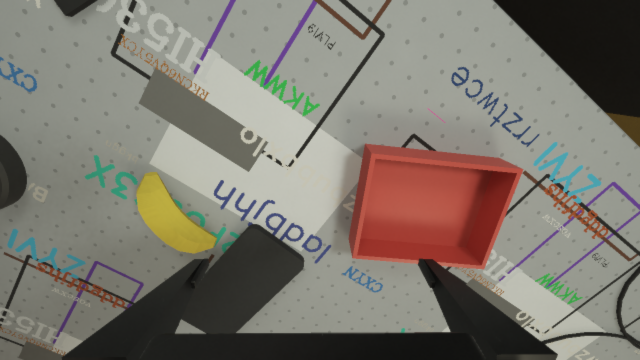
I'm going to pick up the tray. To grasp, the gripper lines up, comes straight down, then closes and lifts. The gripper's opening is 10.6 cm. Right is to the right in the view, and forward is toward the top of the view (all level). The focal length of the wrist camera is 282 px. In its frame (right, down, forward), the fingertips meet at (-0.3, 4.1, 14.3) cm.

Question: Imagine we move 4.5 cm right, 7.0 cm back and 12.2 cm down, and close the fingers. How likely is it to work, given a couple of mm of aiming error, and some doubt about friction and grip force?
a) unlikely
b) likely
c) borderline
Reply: b

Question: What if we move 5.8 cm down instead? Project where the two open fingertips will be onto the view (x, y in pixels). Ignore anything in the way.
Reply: (238, 209) and (390, 209)

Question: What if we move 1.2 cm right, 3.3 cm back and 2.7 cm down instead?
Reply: (250, 277) and (415, 276)

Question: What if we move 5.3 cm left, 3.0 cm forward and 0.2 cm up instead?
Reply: (80, 210) and (313, 211)

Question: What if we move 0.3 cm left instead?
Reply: (203, 261) and (412, 261)
